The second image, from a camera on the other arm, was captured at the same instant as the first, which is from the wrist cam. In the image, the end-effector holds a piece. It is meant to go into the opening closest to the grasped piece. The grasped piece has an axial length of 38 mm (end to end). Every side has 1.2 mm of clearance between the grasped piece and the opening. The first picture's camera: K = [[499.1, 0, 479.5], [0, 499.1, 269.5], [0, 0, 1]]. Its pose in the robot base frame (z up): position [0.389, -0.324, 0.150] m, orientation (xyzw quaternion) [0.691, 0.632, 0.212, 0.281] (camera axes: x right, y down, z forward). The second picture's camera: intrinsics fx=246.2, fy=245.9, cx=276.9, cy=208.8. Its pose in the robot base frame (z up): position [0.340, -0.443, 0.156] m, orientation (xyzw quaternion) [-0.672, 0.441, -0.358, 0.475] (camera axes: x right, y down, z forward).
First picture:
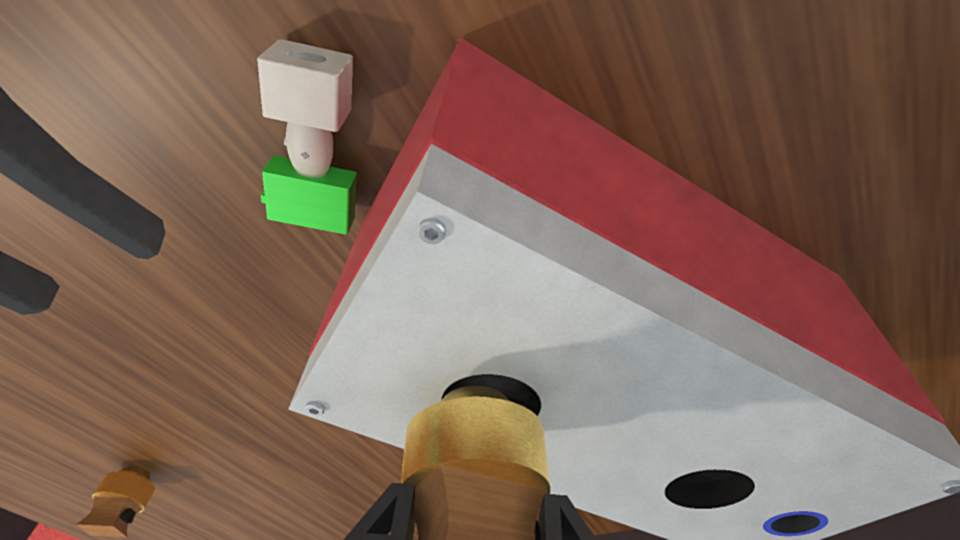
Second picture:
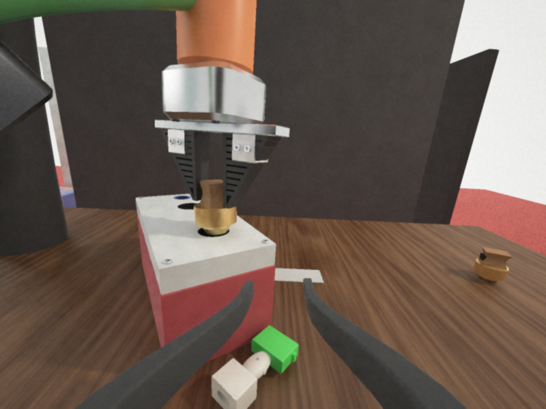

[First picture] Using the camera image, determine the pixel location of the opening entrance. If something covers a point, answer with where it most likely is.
[491, 404]
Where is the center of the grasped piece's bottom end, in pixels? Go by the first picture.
[474, 404]
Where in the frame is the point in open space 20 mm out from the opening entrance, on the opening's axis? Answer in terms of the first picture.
[486, 486]
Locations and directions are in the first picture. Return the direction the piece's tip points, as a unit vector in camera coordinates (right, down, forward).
[-0.02, -0.69, 0.73]
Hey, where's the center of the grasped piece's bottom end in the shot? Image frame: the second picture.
[216, 231]
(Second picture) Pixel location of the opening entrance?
[213, 230]
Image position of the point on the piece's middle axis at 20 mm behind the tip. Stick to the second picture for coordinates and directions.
[215, 206]
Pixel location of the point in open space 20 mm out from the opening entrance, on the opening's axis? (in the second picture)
[213, 206]
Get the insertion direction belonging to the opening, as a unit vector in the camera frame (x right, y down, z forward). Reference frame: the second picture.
[-0.06, 0.95, 0.29]
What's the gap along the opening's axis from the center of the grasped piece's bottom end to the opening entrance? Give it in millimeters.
0.8 mm
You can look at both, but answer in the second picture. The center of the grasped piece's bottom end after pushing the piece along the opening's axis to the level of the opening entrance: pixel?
[216, 232]
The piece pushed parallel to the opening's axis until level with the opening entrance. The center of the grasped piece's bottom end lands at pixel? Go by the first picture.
[475, 401]
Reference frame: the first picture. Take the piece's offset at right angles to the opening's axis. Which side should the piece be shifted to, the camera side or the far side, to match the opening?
The far side, 0.9 mm.
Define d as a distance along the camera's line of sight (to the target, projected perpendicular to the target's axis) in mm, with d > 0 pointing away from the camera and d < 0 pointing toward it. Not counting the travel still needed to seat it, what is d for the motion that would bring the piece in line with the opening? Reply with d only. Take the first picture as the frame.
0.9
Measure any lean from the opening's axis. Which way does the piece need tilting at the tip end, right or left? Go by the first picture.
Right
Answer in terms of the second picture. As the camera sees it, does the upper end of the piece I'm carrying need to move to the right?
Yes
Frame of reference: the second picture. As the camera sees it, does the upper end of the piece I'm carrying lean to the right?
No
